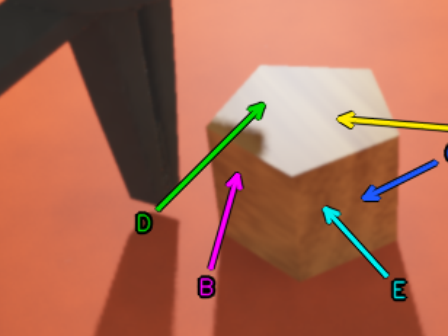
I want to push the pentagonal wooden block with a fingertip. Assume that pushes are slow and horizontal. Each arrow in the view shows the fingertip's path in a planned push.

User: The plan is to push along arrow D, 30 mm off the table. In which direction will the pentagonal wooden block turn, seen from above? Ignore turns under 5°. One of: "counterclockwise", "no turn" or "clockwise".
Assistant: clockwise
